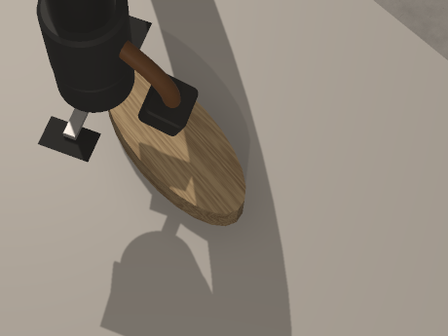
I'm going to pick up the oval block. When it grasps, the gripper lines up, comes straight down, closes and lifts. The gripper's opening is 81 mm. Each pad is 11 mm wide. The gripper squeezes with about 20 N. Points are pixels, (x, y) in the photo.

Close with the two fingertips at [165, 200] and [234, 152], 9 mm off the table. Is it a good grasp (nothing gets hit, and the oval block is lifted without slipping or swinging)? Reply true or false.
true
